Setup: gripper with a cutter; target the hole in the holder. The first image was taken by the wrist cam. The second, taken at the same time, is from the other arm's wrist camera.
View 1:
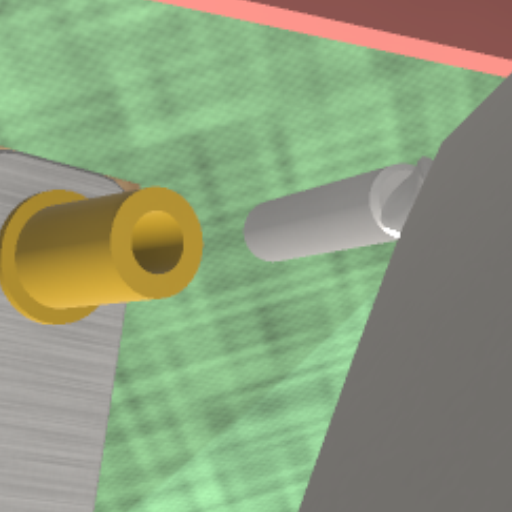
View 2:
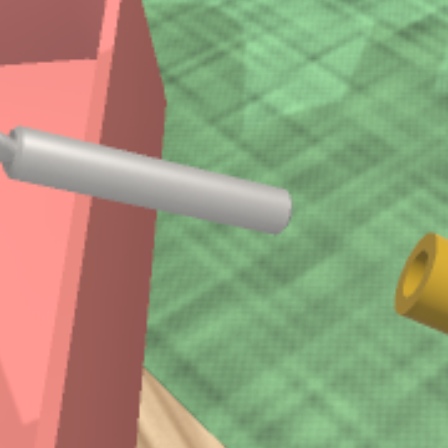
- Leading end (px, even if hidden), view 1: (270, 231)
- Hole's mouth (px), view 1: (157, 242)
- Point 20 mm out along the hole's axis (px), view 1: (259, 227)
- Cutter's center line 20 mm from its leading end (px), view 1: (333, 216)
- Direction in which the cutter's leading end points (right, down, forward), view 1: [-0.38, 0.23, 0.89]
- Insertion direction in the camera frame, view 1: [-0.67, 0.21, 0.71]
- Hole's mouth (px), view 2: (415, 273)
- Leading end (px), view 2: (283, 212)
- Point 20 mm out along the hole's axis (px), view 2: (295, 221)
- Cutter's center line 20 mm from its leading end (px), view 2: (151, 183)
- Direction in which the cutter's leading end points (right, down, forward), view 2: [0.79, 0.12, 0.60]
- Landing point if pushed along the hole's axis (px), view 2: (417, 271)
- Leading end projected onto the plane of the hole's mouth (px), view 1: (157, 247)
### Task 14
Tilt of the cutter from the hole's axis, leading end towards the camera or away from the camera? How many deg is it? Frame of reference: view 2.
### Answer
17.5° away
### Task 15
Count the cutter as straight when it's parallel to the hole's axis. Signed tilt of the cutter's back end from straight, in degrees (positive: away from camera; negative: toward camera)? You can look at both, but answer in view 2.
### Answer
-17.5°
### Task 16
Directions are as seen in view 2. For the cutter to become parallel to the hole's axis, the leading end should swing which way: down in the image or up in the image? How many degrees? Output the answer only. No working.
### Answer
9.7° down
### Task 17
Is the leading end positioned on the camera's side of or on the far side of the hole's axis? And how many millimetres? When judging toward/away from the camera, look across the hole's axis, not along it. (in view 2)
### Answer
0 mm
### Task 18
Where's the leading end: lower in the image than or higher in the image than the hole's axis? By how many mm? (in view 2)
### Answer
0 mm
